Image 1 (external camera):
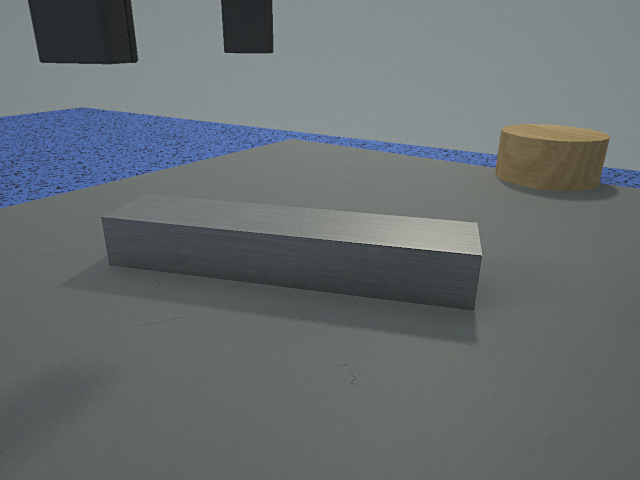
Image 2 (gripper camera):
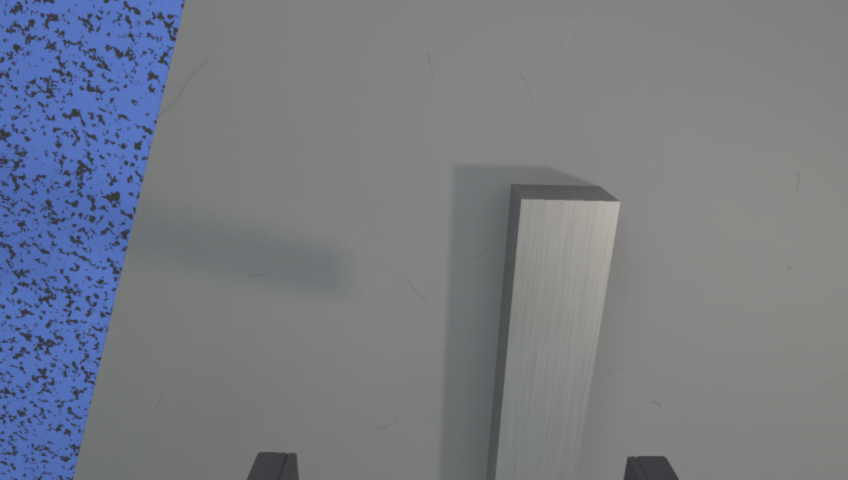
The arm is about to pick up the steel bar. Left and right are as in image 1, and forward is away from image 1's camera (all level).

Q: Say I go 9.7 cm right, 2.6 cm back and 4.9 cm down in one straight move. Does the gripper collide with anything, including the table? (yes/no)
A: no
